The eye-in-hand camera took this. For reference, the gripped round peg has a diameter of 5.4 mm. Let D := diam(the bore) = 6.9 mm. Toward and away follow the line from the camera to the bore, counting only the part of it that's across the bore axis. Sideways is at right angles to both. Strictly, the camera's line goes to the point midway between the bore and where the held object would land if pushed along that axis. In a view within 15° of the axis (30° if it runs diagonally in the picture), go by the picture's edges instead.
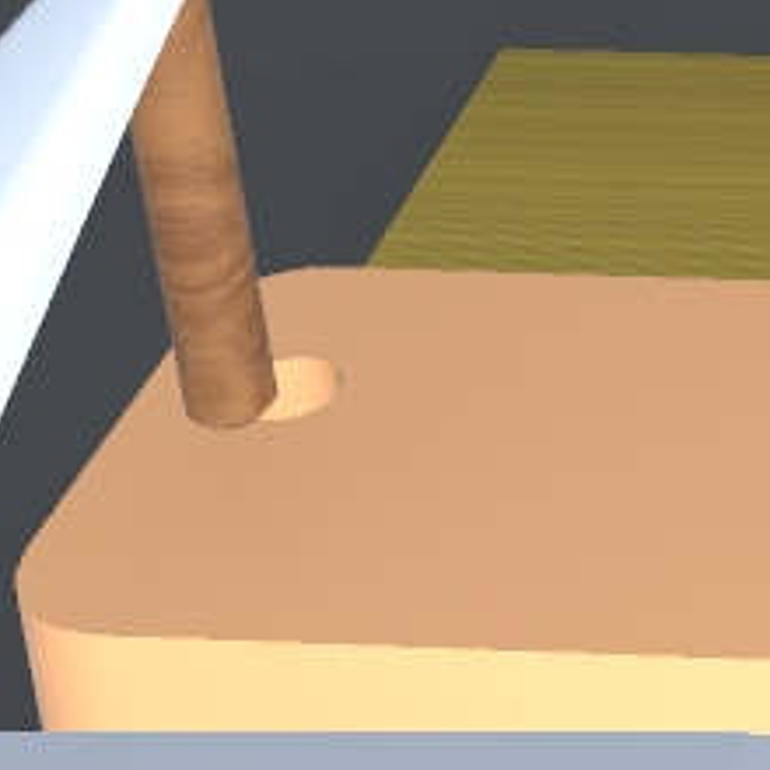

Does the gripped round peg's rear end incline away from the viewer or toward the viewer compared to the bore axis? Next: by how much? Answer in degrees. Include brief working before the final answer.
Leading end at (233, 410)
20 mm back along its center line: (181, 131)
If it were straight, that would be at (191, 123)
The difference has a component of 6.3 px toward the viewer
At about 7.73 px/mm, that's 6.3 / 7.73 = 0.8 mm
Its rear end leans asin(0.8 / 20) = 2° that way, so its leading end points away from the viewer
Answer: toward, 2°

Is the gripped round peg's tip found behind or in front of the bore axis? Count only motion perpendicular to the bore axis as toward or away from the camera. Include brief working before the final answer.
Leading end at (233, 410), bore at (287, 388)
Gap along the axis ≈ 4.0 mm
Pushed straight in, it lands at (241, 464)
Its miss has a component of 65.0 px toward the viewer
Scale that way ≈ 8.72 px/mm
Offset = 65.0 / 8.72 = 7.5 mm
Answer: in front

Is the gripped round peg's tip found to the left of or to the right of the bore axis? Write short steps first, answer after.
Leading end at (233, 410), bore at (287, 388)
Gap along the axis ≈ 4.0 mm
Pushed straight in, it lands at (241, 464)
Its miss has a component of 56.3 px to the left
Scale that way ≈ 16.85 px/mm
Offset = 56.3 / 16.85 = 3.3 mm
Answer: left

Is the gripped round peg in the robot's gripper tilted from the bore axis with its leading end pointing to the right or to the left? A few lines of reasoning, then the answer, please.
Leading end at (233, 410)
20 mm back along its center line: (181, 131)
If it were straight, that would be at (191, 123)
The difference has a component of 10.8 px to the left
At about 18.38 px/mm, that's 10.8 / 18.38 = 0.6 mm
Its rear end leans asin(0.6 / 20) = 2° that way, so its leading end points to the right
Answer: right
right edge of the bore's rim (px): (342, 377)
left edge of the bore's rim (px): (232, 399)
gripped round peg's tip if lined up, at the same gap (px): (280, 335)
